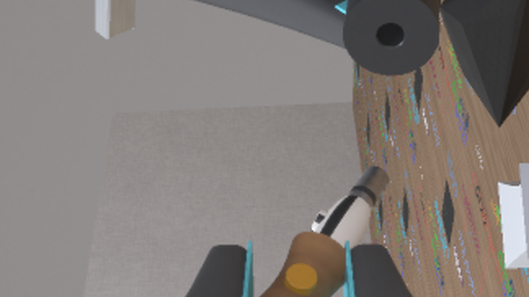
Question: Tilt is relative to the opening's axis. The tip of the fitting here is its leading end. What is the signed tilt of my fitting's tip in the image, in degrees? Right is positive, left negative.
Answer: 19.8°
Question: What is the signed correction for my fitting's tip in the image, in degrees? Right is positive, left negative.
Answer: -19.8°
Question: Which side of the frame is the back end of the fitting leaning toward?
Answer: Left
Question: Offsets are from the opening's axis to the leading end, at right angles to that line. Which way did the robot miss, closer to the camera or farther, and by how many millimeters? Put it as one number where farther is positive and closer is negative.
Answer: +12 mm
